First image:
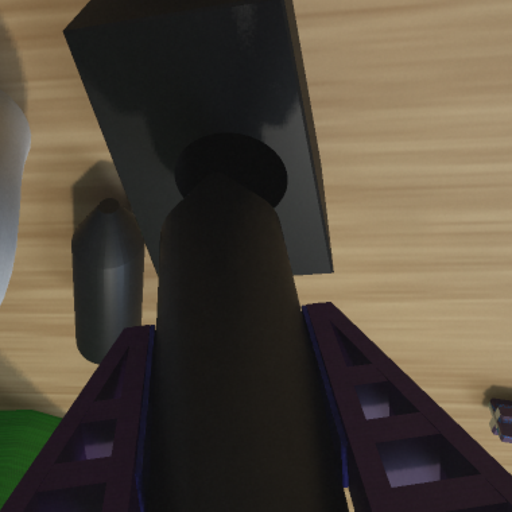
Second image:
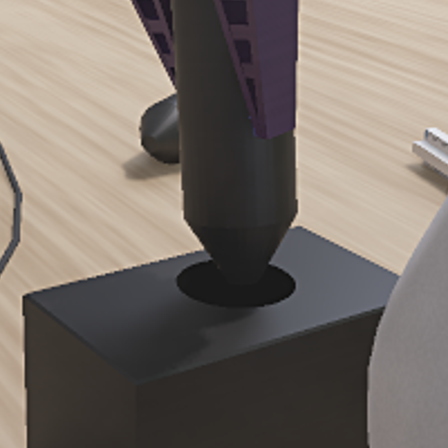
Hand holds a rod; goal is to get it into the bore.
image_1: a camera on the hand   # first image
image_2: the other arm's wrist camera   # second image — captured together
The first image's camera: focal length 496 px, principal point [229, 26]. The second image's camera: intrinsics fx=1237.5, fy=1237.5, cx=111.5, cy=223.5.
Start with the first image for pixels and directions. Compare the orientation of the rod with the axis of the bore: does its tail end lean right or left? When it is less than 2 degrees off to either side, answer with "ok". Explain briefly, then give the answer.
Tip at [216, 184]
50 mm back along its center line: [240, 440]
If it were straight, that would be at [175, 442]
The difference has a component of 64.4 px right
At about 7.32 px/mm, that's 64.4 / 7.32 = 8.8 mm
Its tail end leans asin(8.8 / 50) = 10° that way, so its tip points left
So: right
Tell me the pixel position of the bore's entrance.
[230, 178]
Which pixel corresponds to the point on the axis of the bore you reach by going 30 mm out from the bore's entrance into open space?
[216, 298]
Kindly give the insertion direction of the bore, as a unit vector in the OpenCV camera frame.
[0.09, -0.42, 0.90]
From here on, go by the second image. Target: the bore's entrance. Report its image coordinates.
[235, 282]
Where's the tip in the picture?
[243, 280]
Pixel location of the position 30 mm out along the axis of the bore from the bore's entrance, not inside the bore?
[241, 152]
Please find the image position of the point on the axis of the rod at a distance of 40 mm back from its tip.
[234, 96]
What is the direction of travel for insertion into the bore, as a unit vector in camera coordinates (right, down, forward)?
[0.00, 0.93, 0.37]
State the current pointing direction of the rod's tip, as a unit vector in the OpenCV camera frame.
[0.07, 0.97, 0.21]
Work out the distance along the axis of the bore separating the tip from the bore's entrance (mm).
1.6 mm
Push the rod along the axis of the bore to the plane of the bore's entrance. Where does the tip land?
[243, 287]
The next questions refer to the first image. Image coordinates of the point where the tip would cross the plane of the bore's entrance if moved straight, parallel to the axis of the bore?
[217, 179]
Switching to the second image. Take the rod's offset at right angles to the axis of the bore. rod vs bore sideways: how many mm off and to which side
1.6 mm, right
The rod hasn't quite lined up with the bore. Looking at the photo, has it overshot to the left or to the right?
It has overshot to the right.
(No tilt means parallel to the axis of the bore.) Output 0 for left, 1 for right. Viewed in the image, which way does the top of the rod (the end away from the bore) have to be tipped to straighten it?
1
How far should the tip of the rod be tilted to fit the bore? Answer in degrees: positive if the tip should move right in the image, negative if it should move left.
-5°
